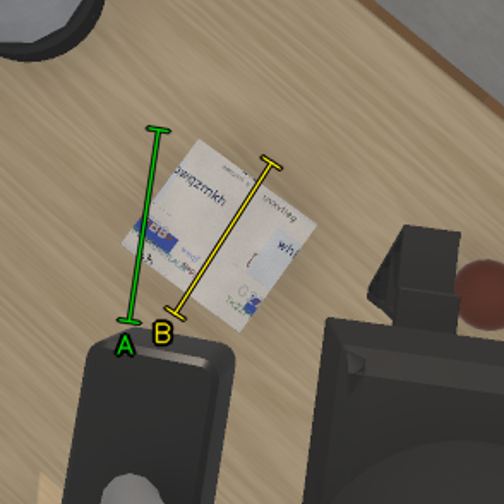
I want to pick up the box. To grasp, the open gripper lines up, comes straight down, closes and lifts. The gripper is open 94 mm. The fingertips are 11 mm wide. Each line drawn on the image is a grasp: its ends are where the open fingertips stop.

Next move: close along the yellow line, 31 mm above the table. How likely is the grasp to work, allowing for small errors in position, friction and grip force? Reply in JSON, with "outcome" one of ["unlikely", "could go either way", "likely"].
{"outcome": "likely"}
